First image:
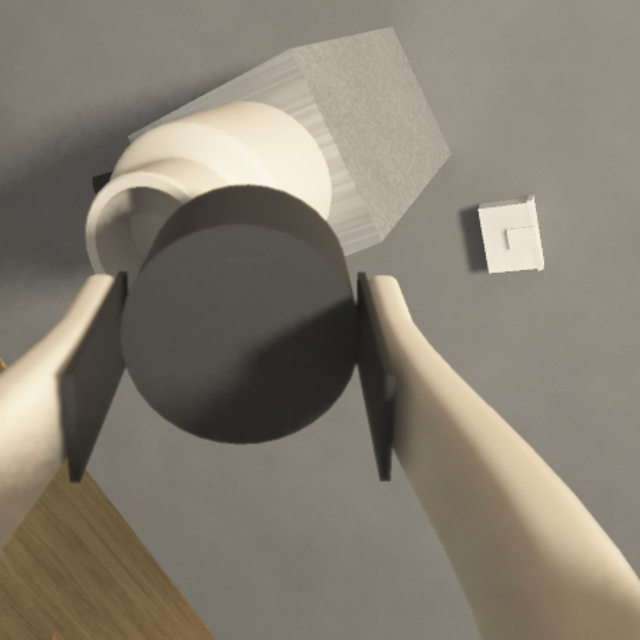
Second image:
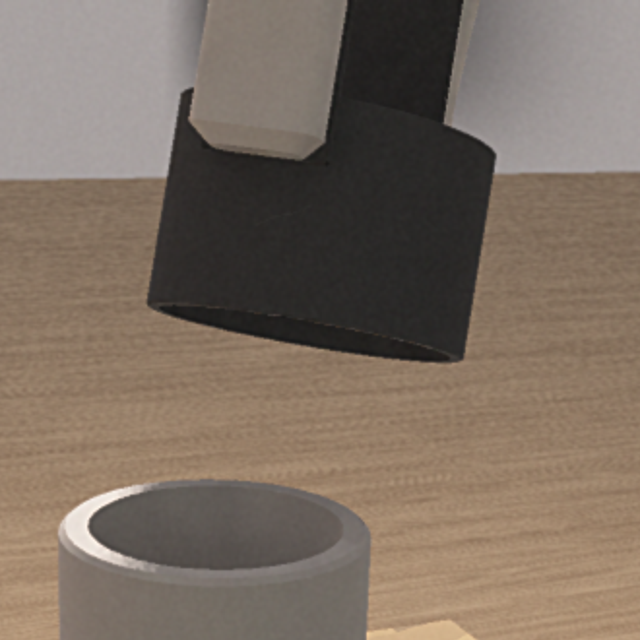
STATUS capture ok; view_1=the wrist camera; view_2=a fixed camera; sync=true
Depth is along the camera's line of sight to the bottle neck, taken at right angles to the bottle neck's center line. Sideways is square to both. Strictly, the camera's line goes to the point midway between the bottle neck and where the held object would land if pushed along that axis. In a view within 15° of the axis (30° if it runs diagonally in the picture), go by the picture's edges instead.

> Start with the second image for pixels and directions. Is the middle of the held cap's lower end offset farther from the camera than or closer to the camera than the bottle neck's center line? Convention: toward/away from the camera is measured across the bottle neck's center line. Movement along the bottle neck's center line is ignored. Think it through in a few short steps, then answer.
The second image: leading end at x=306, y=334, bottle neck at x=217, y=525
The first image: leading end at x=247, y=281, bottle neck at x=149, y=247
Let g be the gap along the axis, d the offset away from the second image's camera, and s the offset to the right in the second image
s ≈ 9.3 mm
In the second image it looks 22.9 mm out along the axis: 0.94 g + 0.34 d - 0.01 s = 22.9
In the first image it looks -12.0 mm out along the axis: 0.57 g - 0.8 d + 0.17 s = -12.0
Solving: g = 14.6 mm, d = 27.4 mm
Final answer: Farther

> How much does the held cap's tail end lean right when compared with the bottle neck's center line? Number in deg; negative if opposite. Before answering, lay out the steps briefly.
Leading end at x=306, y=334
20 mm back along its center line: x=333, y=168
If it were straight, that would be at x=312, y=165
The difference has a component of 22.8 px right
At about 8.67 px/mm, that's 22.8 / 8.67 = 2.6 mm
Its tail end leans asin(2.6 / 20) = 7° that way, so its leading end points left
Final answer: 7

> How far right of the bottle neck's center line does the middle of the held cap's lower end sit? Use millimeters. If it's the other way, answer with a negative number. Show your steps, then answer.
Leading end at x=306, y=334, bottle neck at x=217, y=525
Gap along the axis ≈ 14.6 mm
Pushed straight on, it lands at x=302, y=451
Its miss has a component of 83.1 px right
Scale that way ≈ 8.93 px/mm
Offset = 83.1 / 8.93 = 9.3 mm
Final answer: 9.3

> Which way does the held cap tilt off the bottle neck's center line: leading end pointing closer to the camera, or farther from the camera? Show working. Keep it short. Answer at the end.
If it were straight, the held cap would be seen about 76° from end-on
It's seen about 95° from end-on
Its tail end leans 95 - 76 = 19° farther from the camera, so its leading end points closer to the camera
Final answer: Closer

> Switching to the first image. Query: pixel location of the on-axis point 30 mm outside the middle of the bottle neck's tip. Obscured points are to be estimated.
x=66, y=297

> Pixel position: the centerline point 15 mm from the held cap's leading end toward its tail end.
x=243, y=313

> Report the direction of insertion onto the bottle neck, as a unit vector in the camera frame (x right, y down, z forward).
[0.33, -0.26, 0.91]

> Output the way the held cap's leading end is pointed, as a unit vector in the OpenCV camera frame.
[-0.02, -0.28, 0.96]

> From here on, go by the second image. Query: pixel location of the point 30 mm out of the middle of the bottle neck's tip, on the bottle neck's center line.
x=222, y=250

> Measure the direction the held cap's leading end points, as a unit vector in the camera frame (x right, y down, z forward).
[-0.16, 0.99, -0.02]

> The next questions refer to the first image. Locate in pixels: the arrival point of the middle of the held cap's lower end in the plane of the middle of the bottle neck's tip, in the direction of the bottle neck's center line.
x=274, y=257

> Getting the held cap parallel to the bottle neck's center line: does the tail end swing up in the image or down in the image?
Up
